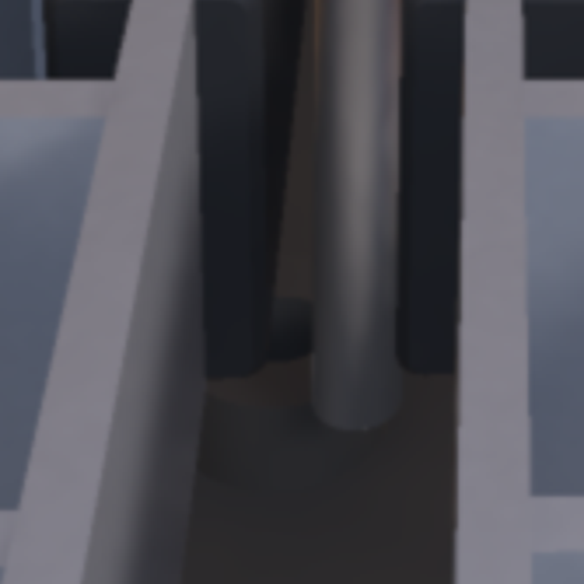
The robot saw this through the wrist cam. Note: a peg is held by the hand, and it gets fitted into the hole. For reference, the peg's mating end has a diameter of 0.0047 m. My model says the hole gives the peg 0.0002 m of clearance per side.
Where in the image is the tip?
[356, 406]

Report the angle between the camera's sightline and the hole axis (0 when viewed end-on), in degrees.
47

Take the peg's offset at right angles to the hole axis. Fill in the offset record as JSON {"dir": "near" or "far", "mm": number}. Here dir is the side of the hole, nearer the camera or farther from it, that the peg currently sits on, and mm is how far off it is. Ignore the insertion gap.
{"dir": "near", "mm": 6.4}

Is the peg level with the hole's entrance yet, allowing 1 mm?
Yes

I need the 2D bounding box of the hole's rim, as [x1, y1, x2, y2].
[233, 296, 329, 362]

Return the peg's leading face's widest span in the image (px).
73

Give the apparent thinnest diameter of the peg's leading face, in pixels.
49

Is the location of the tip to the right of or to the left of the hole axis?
Right

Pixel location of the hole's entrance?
[281, 328]

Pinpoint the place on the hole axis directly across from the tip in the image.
[281, 325]

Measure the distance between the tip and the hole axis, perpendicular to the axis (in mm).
7.5
